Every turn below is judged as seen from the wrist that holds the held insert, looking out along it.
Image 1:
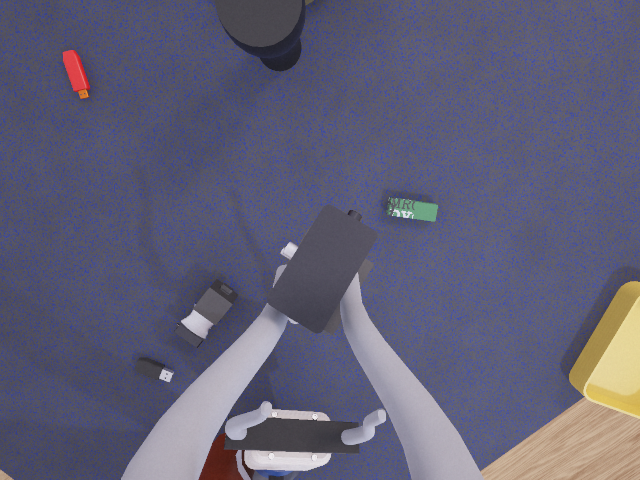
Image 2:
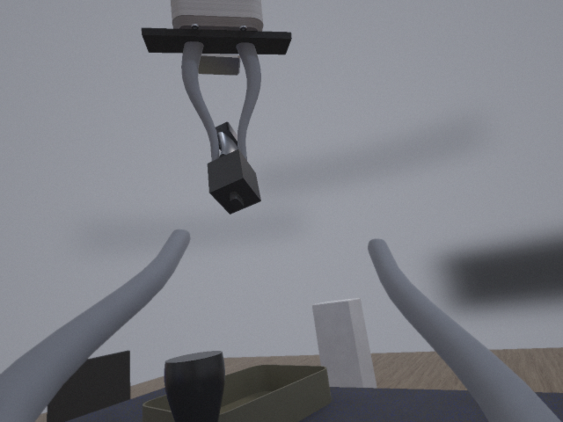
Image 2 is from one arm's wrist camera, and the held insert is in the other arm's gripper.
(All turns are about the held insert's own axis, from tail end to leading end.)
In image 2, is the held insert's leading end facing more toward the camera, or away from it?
Toward
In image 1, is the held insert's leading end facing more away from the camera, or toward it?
Away
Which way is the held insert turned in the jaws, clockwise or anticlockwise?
Clockwise
